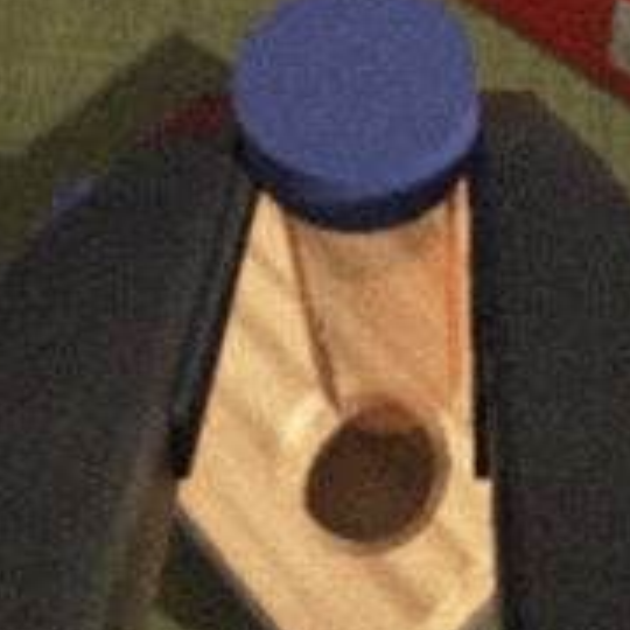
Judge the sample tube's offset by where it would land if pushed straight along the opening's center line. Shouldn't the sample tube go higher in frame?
No
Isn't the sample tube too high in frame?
Yes
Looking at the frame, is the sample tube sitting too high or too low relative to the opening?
Too high
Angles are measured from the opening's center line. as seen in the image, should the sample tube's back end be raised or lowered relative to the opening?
it should be lowered.
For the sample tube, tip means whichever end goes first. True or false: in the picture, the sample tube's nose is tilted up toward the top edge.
False
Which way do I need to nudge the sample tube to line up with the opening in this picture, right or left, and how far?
Left, 4.7 mm
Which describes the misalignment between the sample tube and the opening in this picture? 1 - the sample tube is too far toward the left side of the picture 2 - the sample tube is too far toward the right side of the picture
2
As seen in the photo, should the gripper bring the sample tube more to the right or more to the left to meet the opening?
It should bring it more to the left.
